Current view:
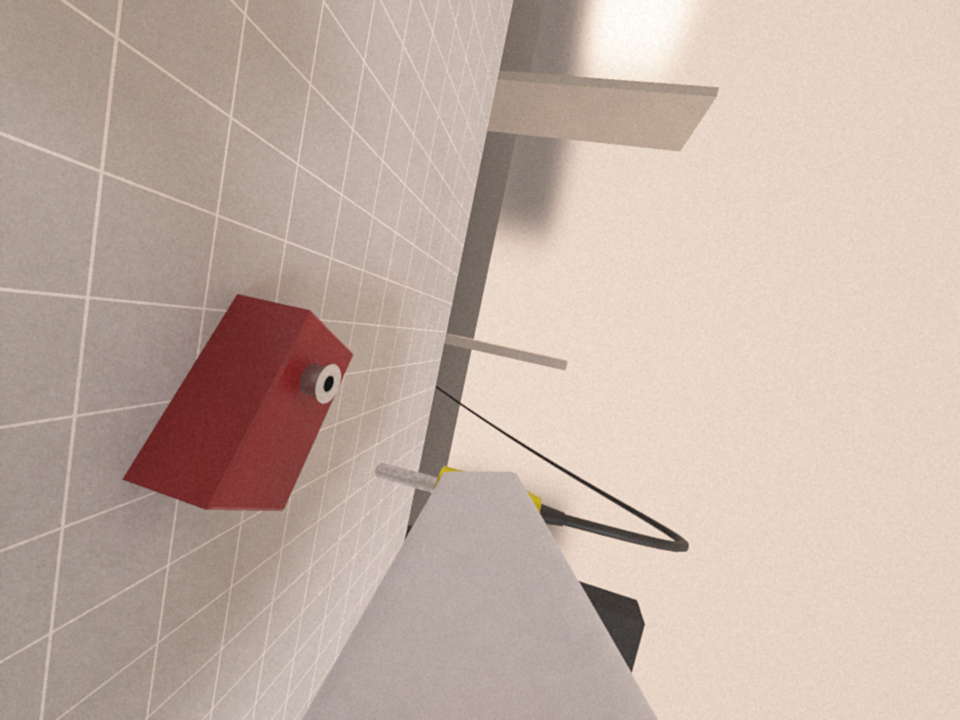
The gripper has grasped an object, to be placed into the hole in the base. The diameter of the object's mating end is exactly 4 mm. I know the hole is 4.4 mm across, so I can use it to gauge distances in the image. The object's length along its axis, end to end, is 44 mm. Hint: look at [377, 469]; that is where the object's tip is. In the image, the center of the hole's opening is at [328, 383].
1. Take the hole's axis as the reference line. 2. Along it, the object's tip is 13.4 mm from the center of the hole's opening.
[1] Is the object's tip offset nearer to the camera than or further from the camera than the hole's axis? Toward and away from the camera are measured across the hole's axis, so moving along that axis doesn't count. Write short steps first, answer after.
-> Tip at [377, 469], hole at [328, 383]
Gap along the axis ≈ 13.4 mm
Pushed straight in, it lands at [334, 456]
Its miss has a component of 31.0 px further from the camera
Scale that way ≈ 1.97 px/mm
Offset = 31.0 / 1.97 = 15.7 mm
=> further

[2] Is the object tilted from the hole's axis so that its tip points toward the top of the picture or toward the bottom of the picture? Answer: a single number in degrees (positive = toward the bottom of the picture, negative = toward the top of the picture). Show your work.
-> Tip at [377, 469]
10 mm back along its center line: [411, 478]
If it were straight, that would be at [411, 479]
The difference has a component of 1.2 px toward the top of the picture
At about 3.99 px/mm, that's 1.2 / 3.99 = 0.3 mm
Its back end leans asin(0.3 / 10) = 2° that way, so its tip points toward the bottom of the picture
=> 2

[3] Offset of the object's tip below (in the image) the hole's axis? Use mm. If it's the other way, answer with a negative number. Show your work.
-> Tip at [377, 469], hole at [328, 383]
Gap along the axis ≈ 13.4 mm
Pushed straight in, it lands at [334, 456]
Its miss has a component of 68.4 px toward the bottom of the picture
Scale that way ≈ 3.95 px/mm
Offset = 68.4 / 3.95 = 17.3 mm
=> 17.3

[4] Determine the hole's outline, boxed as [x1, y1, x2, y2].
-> [323, 375, 334, 392]

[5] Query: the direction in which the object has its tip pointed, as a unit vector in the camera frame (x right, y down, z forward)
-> [-0.96, -0.18, 0.20]

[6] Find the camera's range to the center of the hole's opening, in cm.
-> 9.8 cm

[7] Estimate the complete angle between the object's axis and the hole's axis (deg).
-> 2°
